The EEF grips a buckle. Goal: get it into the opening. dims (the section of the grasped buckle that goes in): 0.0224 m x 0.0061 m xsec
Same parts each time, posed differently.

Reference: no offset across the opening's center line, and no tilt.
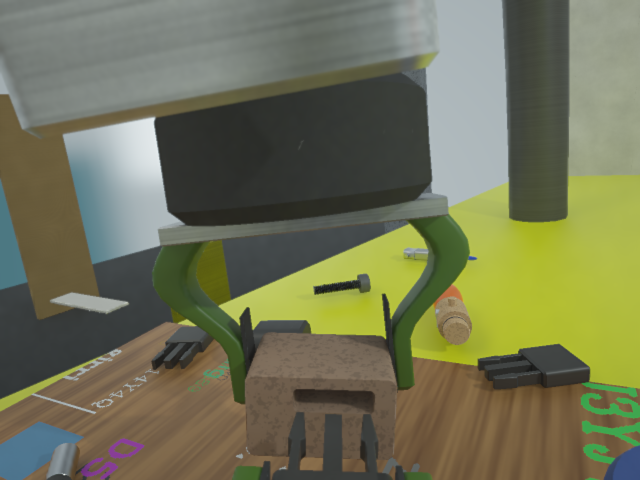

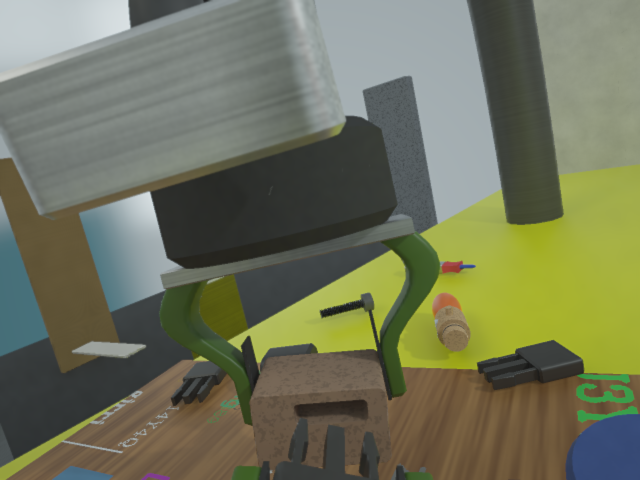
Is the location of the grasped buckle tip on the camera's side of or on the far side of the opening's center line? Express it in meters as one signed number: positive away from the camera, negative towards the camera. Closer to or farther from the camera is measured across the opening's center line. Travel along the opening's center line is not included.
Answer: -0.007

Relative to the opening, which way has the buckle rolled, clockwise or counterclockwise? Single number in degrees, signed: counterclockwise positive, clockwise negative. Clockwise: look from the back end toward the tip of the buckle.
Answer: -16
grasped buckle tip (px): (334, 435)
